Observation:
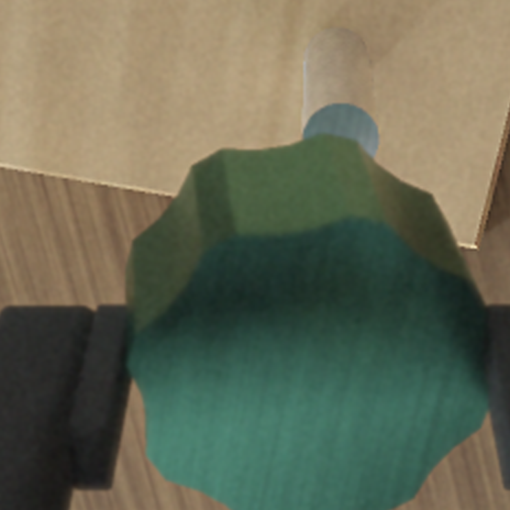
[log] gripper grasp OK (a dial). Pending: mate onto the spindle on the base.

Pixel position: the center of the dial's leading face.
x=292, y=285

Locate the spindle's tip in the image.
x=340, y=140

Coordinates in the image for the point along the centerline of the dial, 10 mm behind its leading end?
x=308, y=354

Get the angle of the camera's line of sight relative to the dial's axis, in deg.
29

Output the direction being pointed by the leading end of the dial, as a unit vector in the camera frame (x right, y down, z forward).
[-0.12, -0.50, 0.86]

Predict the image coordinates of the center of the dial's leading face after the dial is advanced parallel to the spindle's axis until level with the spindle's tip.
x=296, y=158

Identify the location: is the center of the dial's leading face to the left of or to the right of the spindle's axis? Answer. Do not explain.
left

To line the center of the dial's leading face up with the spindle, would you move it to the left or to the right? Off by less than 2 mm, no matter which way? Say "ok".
right

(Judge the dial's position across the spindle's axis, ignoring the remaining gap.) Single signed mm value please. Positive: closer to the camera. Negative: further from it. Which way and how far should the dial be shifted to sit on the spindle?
1.8

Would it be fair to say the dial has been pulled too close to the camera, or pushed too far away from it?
pushed

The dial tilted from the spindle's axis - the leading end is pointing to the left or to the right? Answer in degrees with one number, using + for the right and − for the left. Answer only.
-7

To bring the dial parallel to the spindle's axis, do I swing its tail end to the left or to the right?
left

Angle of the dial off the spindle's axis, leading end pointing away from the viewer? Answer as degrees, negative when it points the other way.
-4

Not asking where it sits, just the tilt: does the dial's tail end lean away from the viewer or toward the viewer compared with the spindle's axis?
away
